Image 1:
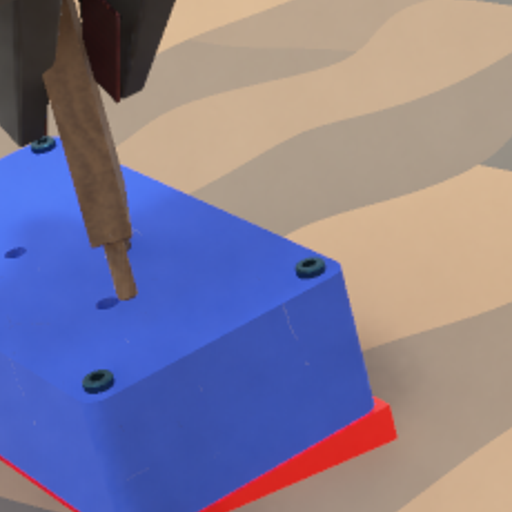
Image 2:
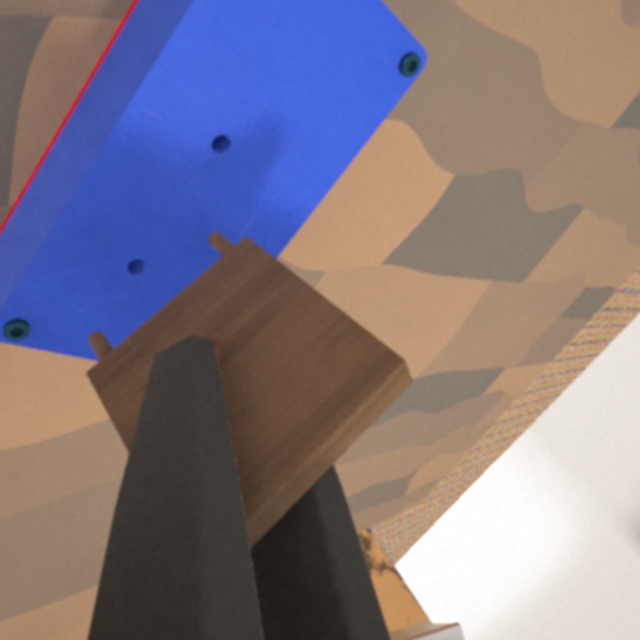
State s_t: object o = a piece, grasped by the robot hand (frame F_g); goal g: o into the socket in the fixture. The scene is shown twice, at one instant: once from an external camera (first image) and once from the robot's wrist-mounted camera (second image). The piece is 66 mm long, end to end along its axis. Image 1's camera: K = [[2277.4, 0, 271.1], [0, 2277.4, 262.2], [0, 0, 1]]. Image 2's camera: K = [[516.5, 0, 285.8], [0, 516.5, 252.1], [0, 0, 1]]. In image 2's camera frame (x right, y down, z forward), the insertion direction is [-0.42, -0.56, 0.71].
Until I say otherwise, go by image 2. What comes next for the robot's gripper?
Tilt the piece's rear end 12° left and 2° away from the camera, pivoting on its leading end. Turn it 27° counterclockwise, as seen from its rear end. Shift the piece 13 mm right and 17 mm toward the camera. Then push it straight in.
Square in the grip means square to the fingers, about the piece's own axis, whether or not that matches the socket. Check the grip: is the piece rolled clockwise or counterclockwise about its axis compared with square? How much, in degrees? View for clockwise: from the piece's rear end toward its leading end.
Clockwise, 26°
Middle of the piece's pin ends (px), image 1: [125, 273]
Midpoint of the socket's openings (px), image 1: [59, 277]
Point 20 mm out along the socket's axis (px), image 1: [33, 191]
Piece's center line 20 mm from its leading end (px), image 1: [99, 178]
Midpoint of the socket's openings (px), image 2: [177, 208]
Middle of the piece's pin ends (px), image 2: [156, 285]
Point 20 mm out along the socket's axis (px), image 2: [201, 252]
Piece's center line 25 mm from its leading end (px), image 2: [201, 338]
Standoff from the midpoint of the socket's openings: 4 mm
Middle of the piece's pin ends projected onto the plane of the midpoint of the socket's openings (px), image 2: [152, 275]
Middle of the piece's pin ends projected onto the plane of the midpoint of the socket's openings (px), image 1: [131, 293]
